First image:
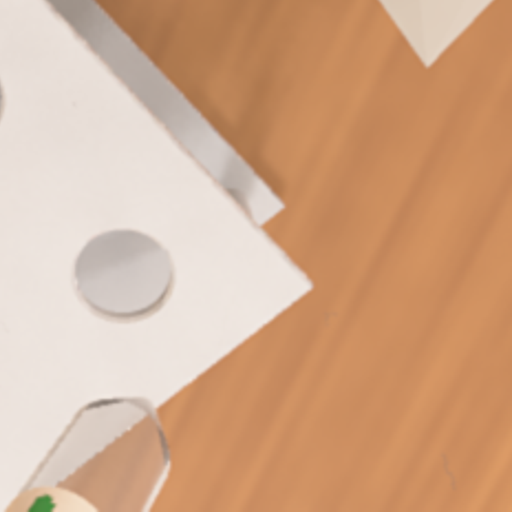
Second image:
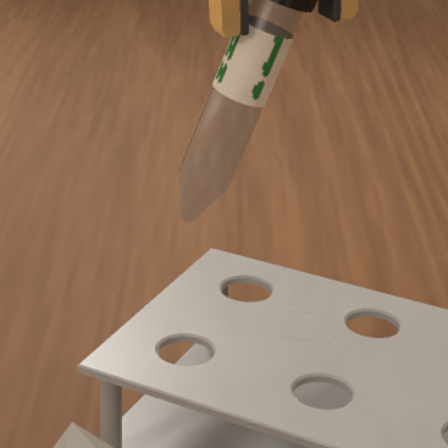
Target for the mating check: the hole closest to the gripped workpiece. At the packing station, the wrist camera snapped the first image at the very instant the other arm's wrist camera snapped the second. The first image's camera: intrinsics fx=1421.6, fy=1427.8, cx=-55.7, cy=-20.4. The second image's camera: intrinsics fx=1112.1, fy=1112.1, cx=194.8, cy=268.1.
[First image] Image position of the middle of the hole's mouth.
(122, 275)

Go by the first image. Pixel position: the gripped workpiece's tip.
(143, 408)

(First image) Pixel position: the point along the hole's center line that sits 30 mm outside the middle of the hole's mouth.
(133, 395)

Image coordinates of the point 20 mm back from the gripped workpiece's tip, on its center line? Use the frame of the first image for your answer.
(88, 495)

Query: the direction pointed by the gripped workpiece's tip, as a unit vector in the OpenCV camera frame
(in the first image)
[0.39, -0.15, 0.91]

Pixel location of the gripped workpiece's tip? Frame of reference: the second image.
(186, 219)

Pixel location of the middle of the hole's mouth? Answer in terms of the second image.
(185, 349)

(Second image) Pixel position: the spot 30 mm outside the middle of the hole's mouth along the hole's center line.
(190, 230)

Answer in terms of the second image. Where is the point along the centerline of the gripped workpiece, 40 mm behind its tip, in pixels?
(258, 46)

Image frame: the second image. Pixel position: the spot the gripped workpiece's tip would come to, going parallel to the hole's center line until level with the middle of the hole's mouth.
(181, 350)

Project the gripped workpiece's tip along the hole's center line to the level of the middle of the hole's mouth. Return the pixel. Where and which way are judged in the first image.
(130, 275)

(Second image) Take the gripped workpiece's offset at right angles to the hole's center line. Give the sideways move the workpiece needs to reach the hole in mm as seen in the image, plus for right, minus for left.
+0.9 mm

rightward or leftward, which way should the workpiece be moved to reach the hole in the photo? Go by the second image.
rightward

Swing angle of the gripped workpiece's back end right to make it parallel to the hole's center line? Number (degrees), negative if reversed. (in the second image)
-19.0

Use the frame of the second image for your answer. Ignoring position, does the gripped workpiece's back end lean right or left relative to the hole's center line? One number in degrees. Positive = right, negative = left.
19.0

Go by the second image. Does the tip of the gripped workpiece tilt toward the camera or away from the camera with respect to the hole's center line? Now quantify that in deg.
toward, 2.2 deg

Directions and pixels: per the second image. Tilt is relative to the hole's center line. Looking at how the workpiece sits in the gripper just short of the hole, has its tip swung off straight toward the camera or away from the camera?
Its tip has swung 2.2° toward the camera.

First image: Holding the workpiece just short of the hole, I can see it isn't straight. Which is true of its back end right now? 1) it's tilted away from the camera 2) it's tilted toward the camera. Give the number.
2

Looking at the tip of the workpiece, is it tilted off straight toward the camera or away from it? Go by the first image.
Away
